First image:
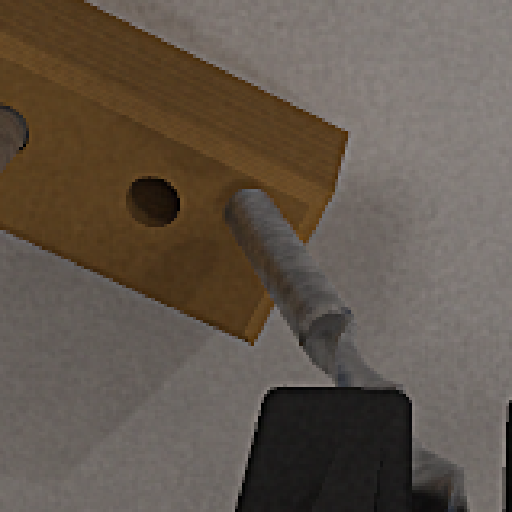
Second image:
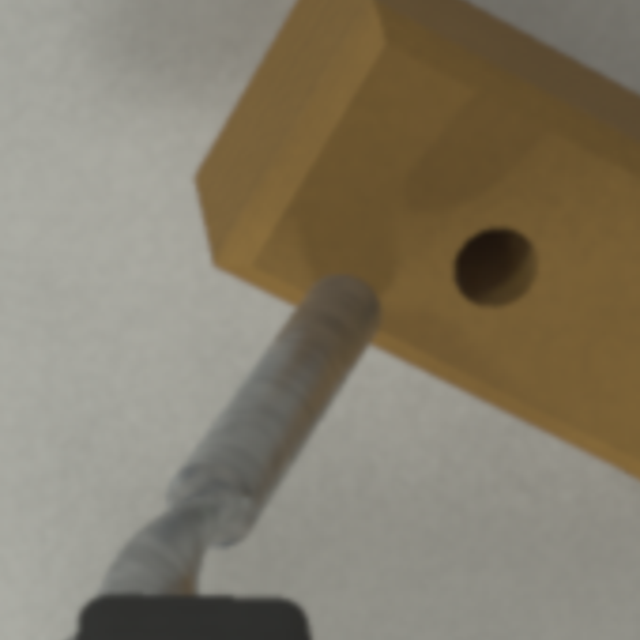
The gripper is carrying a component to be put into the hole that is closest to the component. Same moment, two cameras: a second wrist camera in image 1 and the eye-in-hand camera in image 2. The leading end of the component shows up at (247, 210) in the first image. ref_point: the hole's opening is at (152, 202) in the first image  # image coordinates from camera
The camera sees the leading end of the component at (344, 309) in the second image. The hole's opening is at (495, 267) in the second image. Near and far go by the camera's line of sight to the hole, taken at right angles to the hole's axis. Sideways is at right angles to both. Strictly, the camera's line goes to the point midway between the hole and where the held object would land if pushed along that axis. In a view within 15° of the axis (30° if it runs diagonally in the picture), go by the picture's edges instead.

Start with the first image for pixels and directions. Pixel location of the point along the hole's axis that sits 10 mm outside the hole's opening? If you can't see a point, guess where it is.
(129, 247)
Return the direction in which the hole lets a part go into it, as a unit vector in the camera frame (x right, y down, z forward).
[0.02, -0.46, 0.89]
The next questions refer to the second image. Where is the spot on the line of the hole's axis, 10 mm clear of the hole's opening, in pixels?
(529, 334)
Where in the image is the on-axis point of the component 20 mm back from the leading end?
(245, 455)
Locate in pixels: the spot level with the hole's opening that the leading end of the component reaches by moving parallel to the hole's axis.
(335, 283)
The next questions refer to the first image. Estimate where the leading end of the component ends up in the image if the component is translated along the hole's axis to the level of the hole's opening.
(254, 193)
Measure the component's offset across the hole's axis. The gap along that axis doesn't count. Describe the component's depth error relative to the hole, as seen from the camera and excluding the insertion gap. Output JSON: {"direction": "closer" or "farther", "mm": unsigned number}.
{"direction": "closer", "mm": 5}
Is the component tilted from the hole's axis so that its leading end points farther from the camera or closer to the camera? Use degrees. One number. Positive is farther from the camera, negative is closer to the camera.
11
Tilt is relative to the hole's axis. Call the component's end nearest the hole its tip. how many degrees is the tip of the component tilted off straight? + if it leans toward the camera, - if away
-11°
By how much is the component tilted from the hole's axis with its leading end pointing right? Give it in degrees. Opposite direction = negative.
-19
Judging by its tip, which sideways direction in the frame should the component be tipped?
Right
